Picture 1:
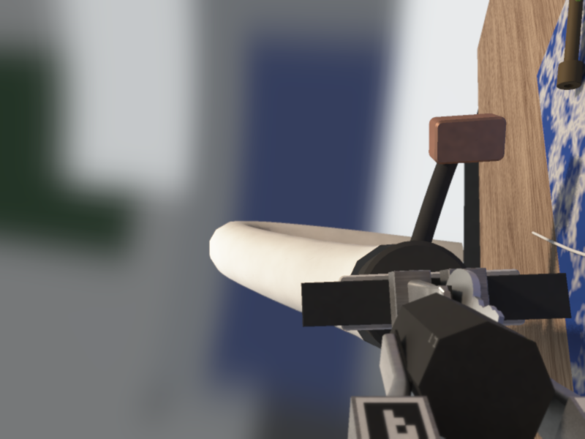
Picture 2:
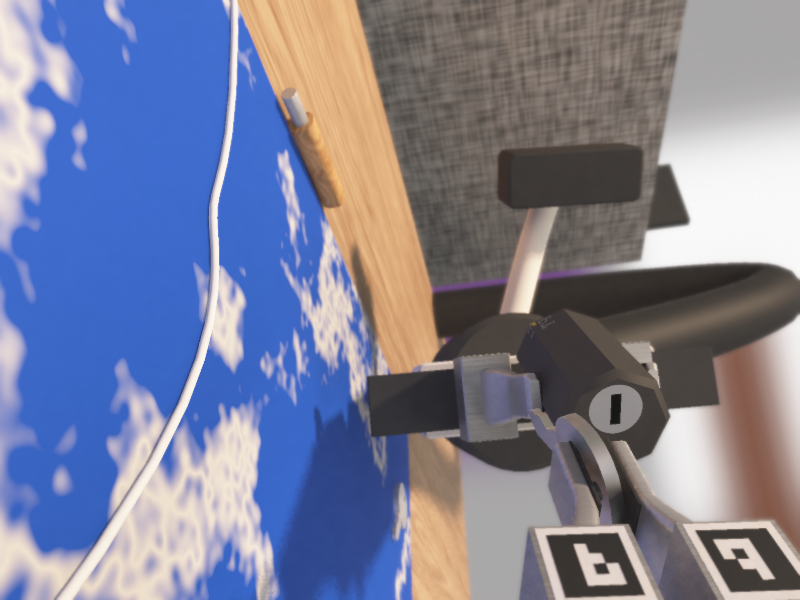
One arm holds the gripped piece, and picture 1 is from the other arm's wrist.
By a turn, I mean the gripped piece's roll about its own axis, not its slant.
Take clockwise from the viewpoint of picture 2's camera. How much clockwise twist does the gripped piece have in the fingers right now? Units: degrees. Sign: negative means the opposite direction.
-14.0
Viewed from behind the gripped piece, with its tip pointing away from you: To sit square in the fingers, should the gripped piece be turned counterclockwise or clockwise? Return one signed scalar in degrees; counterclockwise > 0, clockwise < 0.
-14.0
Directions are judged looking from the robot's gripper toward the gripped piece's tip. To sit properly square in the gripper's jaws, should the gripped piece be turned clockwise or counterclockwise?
Clockwise
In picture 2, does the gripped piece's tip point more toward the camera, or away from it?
Away
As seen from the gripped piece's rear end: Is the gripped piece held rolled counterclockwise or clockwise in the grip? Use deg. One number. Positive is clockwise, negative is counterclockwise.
-14.0
